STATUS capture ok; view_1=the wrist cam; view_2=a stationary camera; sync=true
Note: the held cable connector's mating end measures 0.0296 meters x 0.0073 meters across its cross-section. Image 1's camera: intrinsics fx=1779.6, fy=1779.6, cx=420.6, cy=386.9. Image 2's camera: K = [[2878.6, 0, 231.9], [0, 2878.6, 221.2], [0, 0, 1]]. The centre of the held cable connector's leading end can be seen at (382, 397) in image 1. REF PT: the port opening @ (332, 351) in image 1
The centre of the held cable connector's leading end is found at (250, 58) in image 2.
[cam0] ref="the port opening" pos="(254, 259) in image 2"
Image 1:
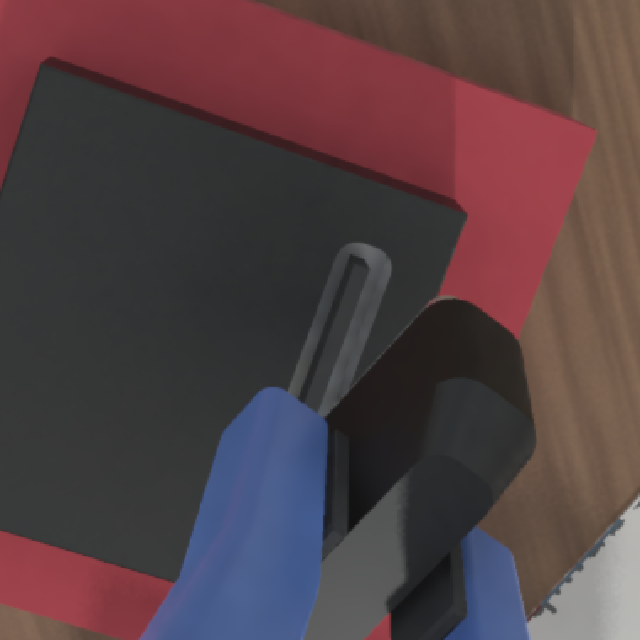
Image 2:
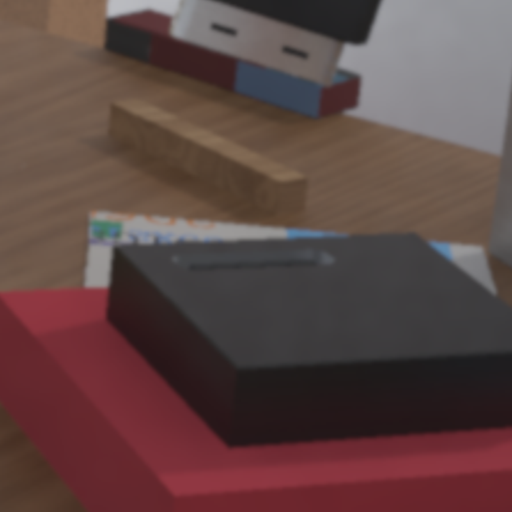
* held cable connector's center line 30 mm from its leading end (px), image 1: (384, 541)
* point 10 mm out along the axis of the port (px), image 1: (337, 369)
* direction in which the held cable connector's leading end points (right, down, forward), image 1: [-0.02, -0.46, 0.89]
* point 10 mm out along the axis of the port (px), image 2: (260, 206)
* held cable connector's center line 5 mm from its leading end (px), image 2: (259, 31)
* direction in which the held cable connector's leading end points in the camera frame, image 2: [-0.32, 0.92, 0.22]
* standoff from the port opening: 36.6 mm
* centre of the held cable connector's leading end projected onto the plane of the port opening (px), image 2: (228, 256)
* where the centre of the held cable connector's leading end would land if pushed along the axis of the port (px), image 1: (358, 328)

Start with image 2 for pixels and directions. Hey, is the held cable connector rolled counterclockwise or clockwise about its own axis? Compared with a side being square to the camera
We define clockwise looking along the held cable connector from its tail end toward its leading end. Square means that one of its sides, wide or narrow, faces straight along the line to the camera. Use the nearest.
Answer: counterclockwise

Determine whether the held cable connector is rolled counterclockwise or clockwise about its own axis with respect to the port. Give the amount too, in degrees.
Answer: clockwise, 19°

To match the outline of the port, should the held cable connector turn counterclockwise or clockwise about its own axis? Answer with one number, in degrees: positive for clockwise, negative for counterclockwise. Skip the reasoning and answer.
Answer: -19

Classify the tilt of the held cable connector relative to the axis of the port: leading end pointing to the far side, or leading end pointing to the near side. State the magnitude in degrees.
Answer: near side, 6°

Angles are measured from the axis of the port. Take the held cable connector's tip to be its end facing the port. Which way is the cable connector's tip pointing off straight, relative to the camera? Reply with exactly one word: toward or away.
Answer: toward

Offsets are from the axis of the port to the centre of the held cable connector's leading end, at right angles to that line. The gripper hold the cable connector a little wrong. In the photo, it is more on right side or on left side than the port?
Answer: Left side

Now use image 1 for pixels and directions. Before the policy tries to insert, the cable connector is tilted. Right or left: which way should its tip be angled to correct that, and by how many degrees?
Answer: Left, 5 degrees

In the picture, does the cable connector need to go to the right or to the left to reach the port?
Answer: It needs to go to the left.

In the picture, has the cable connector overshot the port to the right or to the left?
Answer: It has overshot to the right.
